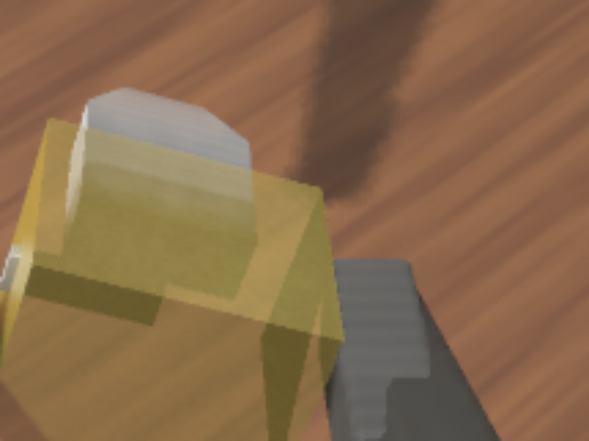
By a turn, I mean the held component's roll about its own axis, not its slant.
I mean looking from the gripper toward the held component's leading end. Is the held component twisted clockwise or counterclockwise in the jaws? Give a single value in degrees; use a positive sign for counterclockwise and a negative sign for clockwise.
-16.5

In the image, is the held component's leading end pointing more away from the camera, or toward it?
Away
